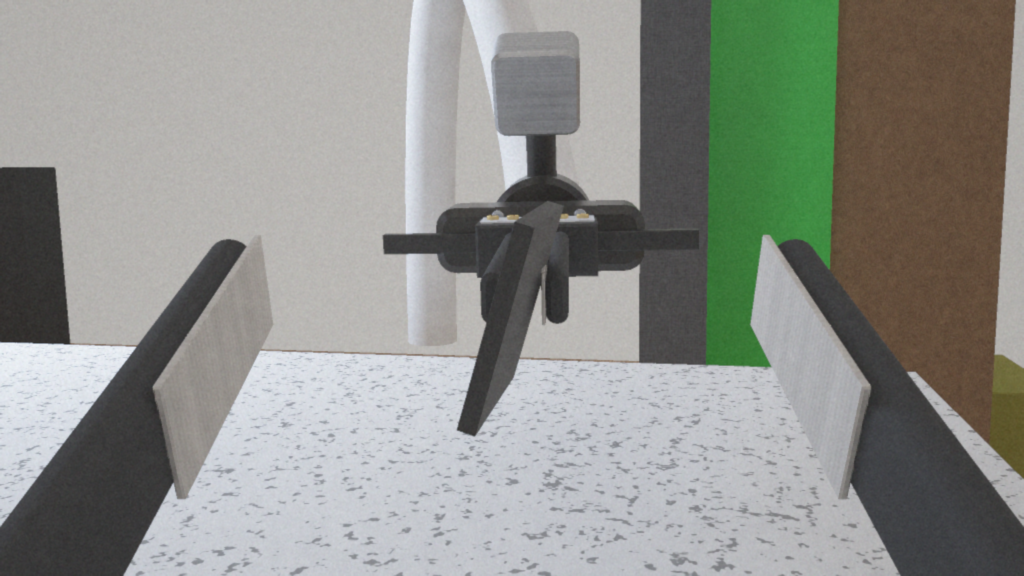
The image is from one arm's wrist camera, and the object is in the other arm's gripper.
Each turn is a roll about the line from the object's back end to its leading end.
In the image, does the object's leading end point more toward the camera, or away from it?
toward
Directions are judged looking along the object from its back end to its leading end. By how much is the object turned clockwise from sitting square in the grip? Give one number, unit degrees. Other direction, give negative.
-17
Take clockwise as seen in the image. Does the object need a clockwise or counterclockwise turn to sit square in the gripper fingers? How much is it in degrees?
counterclockwise, 17°
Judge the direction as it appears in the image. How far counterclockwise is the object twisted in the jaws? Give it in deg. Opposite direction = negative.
-17
